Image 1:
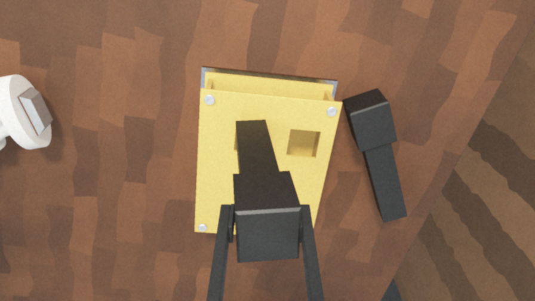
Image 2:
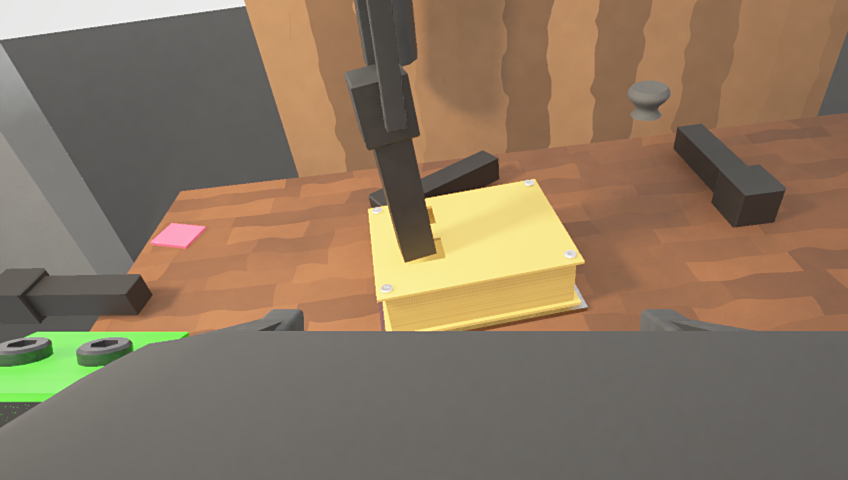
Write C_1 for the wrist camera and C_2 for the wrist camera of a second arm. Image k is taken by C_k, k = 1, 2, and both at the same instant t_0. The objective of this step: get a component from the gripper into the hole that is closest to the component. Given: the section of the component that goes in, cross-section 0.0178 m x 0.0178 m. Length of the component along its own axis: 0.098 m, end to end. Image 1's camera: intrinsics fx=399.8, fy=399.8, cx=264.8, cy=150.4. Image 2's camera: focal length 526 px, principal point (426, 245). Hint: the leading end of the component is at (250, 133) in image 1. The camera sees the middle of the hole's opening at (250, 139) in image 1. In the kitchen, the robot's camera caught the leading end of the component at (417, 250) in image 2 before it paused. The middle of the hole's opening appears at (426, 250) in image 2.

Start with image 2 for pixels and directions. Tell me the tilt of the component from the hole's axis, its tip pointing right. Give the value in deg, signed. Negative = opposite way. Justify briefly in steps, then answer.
Tip at (417, 250)
50 mm back along its center line: (397, 168)
If it were straight, that would be at (403, 170)
The difference has a component of 5.8 px left
At about 2.05 px/mm, that's 5.8 / 2.05 = 2.8 mm
Its rear end leans asin(2.8 / 50) = 3° that way, so its tip points right
=> 3
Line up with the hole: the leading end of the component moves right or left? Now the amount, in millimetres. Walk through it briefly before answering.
Tip at (417, 250), hole at (426, 250)
Gap along the axis ≈ 1.6 mm
Pushed straight in, it lands at (417, 252)
Its miss has a component of 8.7 px left
Scale that way ≈ 1.83 px/mm
Offset = 8.7 / 1.83 = 4.8 mm
=> 4.8 mm right
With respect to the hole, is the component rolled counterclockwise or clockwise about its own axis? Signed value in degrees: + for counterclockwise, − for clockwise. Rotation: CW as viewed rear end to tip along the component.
7
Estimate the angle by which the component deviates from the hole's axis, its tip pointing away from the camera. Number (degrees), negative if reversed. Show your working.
If it were straight, the component would be seen about 52° from end-on
It's seen about 55° from end-on
Its rear end leans 55 - 52 = 3° away from the camera, so its tip points toward the camera
=> -3
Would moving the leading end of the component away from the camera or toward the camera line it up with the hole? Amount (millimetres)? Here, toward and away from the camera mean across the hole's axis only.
0.4 mm away
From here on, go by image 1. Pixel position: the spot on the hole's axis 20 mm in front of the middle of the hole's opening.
(250, 155)
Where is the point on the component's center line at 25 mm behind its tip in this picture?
(254, 152)
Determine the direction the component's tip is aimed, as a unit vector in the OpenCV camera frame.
[-0.10, -0.45, 0.89]
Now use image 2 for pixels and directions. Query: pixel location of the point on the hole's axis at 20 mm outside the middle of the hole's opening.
(421, 220)
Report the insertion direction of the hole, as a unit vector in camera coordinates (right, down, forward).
[0.12, 0.78, 0.61]
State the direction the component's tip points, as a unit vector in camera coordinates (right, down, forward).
[0.18, 0.81, 0.56]
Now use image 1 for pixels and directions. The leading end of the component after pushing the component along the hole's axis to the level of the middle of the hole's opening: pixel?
(250, 132)
